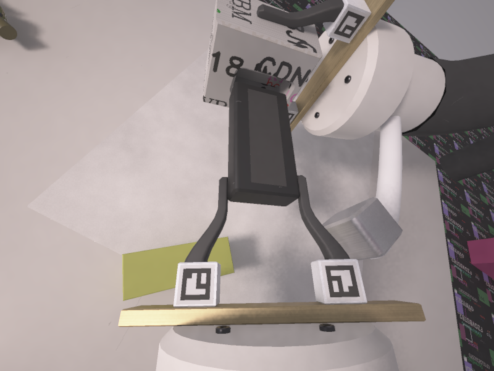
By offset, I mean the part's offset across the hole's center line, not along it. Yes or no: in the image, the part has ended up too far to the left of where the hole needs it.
Yes

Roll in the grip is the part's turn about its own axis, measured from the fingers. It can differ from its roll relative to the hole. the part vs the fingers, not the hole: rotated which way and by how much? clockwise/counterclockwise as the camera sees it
clockwise, 19°

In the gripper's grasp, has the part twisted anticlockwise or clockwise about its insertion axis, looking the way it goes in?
Clockwise
